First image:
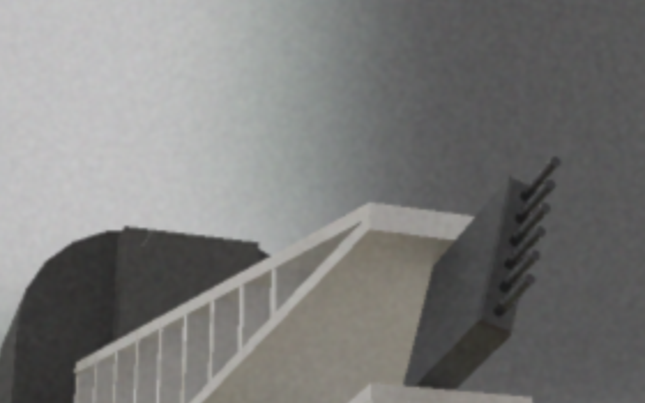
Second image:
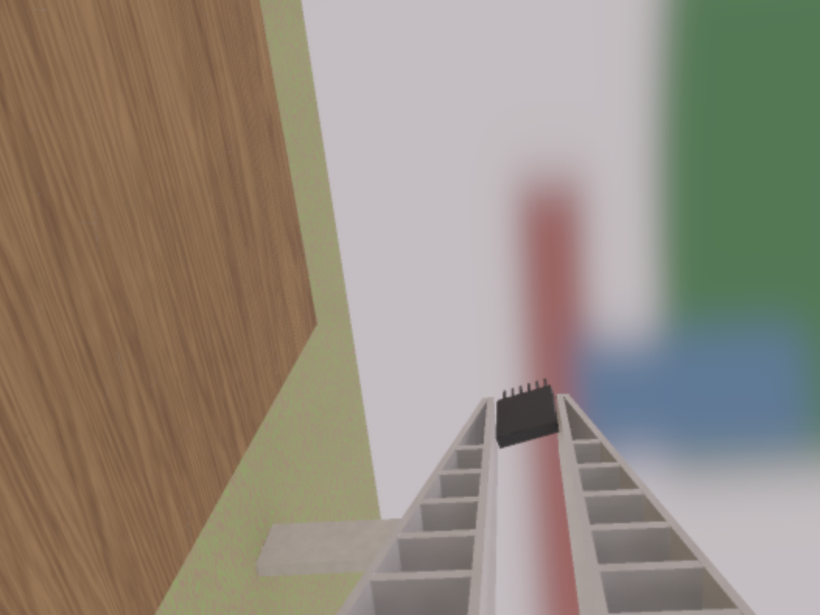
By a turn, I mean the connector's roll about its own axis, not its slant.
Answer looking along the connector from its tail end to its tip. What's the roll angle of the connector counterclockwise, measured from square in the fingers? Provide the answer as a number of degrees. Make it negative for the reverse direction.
+15
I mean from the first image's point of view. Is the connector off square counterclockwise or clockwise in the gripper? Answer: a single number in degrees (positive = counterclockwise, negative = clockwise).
-15
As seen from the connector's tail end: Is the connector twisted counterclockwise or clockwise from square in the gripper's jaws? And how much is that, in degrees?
counterclockwise, 15°
